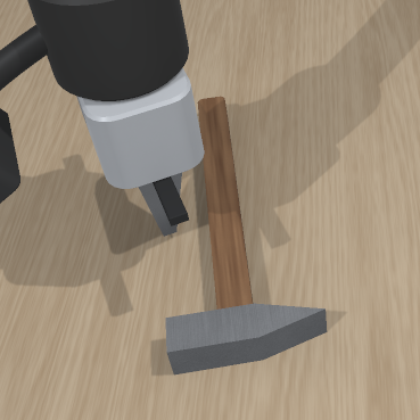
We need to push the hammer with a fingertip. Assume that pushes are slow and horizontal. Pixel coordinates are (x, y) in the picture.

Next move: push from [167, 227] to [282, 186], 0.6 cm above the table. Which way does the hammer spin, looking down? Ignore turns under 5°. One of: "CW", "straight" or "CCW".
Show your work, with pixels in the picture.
In the picture, it goes mostly right.
The center of mass is at [231, 315]. Projected to the push's height, it's at [232, 320].
The push's line passes above the center of mass.
Pushing right, above the center of mass, turns it clockwise.
Answer: CW
